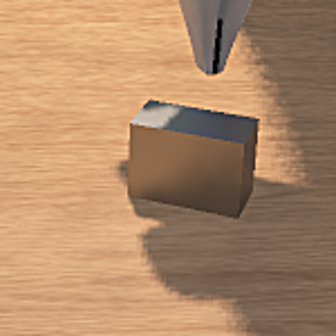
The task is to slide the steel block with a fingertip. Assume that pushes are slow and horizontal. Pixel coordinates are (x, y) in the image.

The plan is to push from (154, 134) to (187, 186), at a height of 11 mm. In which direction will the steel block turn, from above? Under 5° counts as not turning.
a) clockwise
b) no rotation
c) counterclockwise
c
